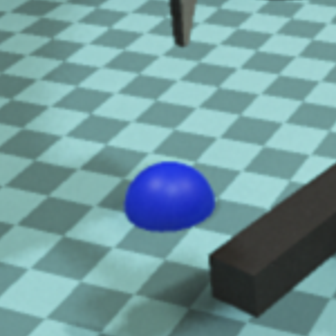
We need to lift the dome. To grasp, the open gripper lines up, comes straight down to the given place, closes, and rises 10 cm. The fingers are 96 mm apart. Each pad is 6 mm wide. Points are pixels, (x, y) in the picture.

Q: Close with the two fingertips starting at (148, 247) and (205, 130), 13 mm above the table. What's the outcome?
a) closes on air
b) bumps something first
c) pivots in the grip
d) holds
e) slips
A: e
